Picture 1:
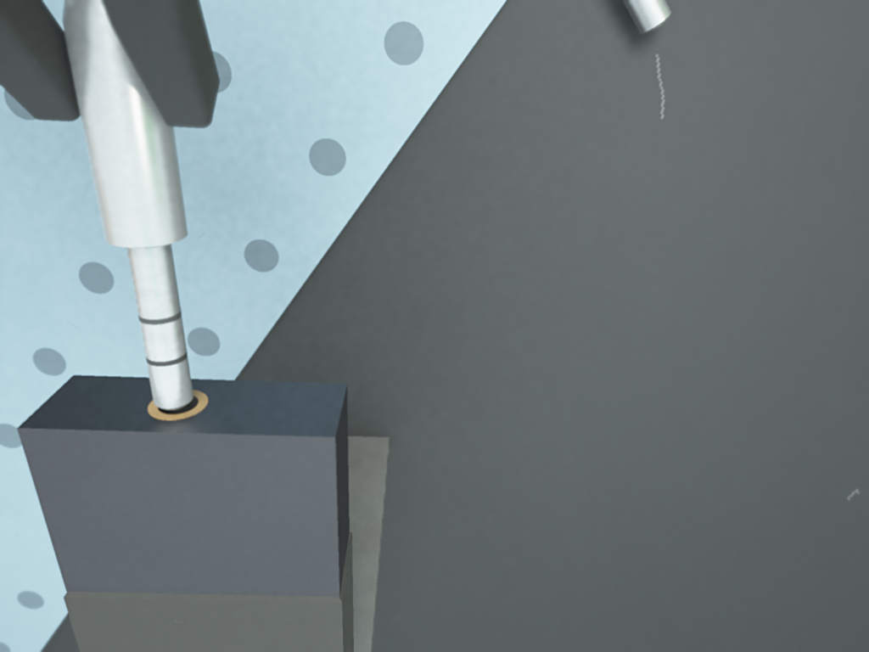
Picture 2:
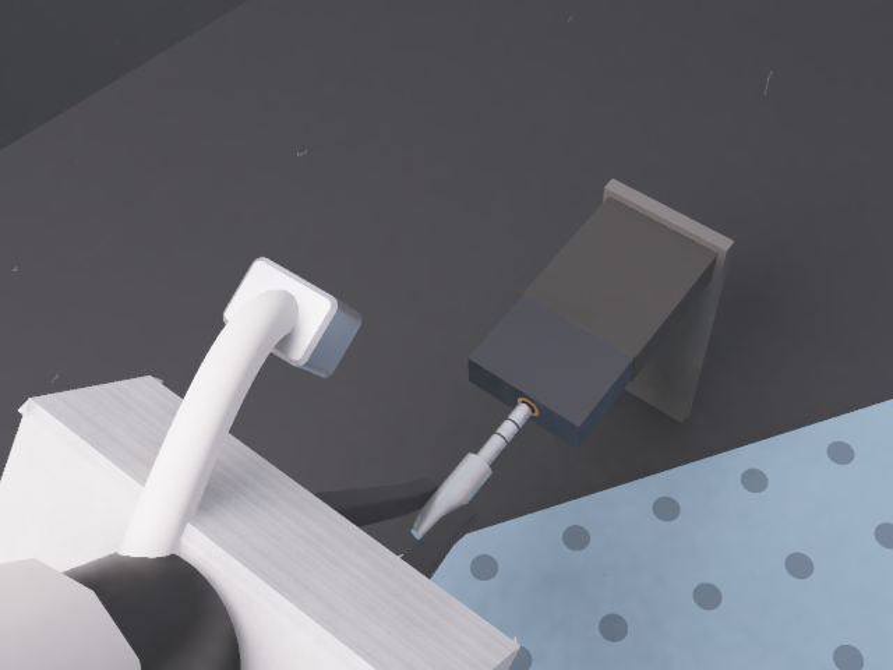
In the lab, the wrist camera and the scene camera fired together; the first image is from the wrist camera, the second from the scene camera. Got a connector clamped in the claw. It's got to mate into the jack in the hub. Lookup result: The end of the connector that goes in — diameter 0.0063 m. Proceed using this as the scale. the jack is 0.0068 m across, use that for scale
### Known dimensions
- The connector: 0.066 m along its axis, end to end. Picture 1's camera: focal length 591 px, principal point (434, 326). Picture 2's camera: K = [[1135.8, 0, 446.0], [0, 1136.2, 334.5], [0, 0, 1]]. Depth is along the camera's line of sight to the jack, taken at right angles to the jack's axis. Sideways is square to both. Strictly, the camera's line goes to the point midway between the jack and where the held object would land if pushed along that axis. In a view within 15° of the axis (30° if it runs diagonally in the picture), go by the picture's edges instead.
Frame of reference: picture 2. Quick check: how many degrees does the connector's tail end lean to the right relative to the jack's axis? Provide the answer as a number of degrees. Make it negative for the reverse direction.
0
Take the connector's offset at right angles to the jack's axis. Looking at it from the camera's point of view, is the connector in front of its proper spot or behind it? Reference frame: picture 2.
front
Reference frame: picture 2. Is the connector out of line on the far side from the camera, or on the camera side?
On the camera side, 1.3 mm.
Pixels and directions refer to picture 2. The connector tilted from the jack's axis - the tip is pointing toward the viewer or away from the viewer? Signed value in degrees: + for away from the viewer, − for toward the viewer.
0
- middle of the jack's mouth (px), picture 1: (178, 404)
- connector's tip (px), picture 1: (174, 403)
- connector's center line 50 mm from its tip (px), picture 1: (124, 95)
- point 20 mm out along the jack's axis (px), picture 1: (161, 299)
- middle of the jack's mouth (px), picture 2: (528, 406)
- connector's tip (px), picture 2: (526, 407)
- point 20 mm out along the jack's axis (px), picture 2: (497, 444)
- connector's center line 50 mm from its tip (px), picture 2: (446, 503)
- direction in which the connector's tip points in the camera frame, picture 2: [0.61, -0.67, 0.41]
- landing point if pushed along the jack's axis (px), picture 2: (528, 405)
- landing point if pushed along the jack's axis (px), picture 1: (175, 408)
